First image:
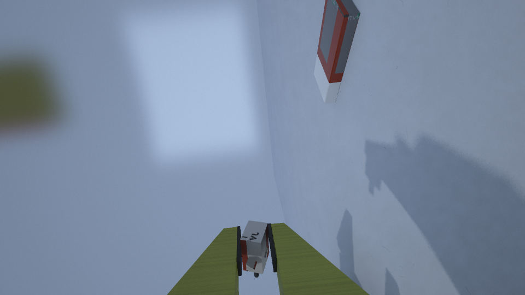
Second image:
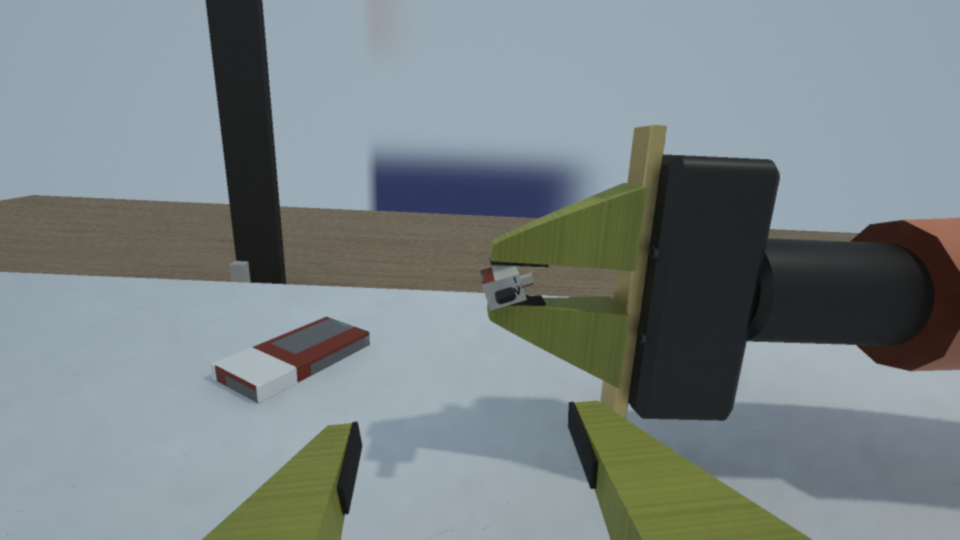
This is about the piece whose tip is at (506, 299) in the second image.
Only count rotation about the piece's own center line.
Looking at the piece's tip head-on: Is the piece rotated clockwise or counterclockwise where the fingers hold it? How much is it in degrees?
counterclockwise, 19°
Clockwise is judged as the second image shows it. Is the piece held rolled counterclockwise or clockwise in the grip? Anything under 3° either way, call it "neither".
counterclockwise
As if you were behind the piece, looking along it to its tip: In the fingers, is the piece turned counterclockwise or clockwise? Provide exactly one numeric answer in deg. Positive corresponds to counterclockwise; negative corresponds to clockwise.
-19
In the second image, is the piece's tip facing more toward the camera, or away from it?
toward
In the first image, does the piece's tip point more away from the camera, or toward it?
away
